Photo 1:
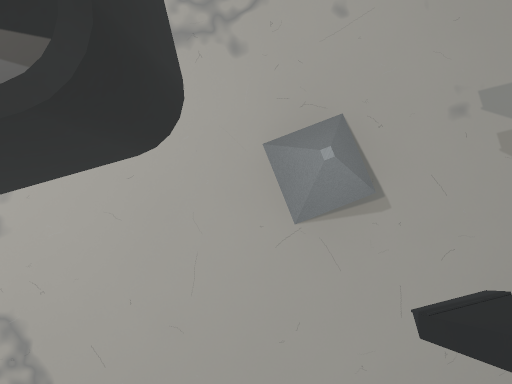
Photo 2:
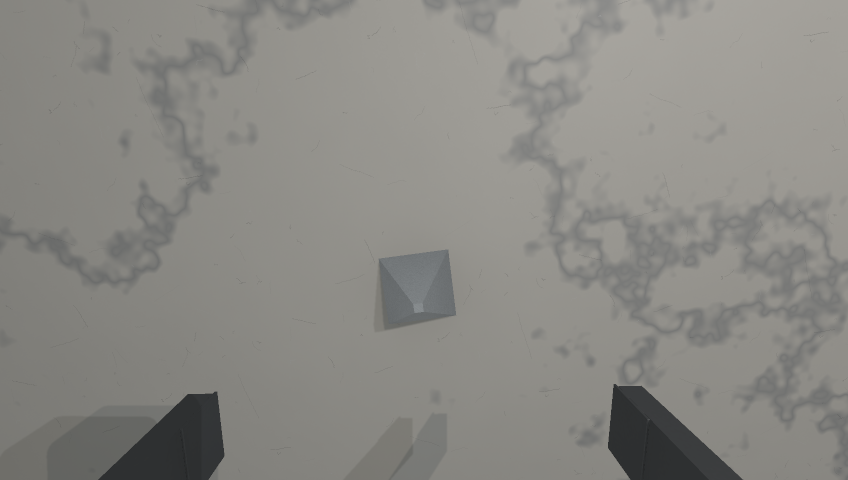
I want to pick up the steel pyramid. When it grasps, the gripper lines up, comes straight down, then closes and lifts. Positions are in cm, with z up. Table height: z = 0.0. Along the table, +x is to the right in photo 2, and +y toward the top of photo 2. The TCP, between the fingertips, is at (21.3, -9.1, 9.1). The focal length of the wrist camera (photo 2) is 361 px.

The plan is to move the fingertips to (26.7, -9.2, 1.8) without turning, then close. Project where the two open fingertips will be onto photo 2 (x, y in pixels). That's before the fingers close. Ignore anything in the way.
(420, 318) and (641, 315)

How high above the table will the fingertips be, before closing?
1.8 cm

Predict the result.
A finger hits the steel pyramid on the way in.
